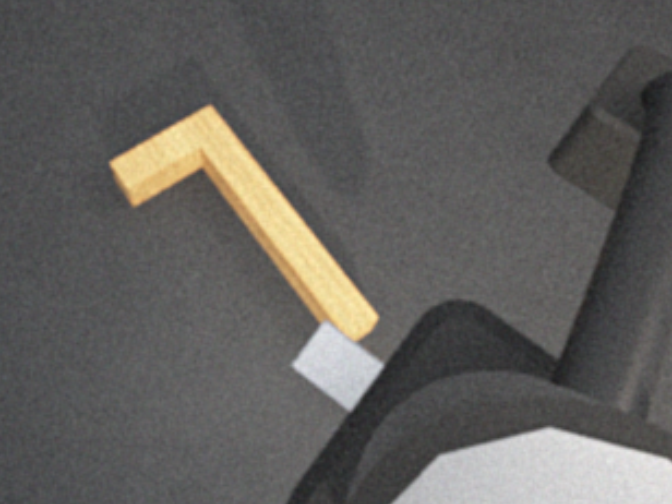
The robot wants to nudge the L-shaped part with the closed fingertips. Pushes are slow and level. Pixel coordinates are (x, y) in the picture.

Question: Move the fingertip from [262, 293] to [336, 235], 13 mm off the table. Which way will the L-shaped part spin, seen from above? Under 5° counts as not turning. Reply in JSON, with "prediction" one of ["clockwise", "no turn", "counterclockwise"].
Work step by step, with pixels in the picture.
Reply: In the picture, it goes mostly right.
The center of mass is at [245, 208].
The push's line passes below the center of mass.
Pushing right, below the center of mass, turns it counterclockwise.
Answer: {"prediction": "counterclockwise"}
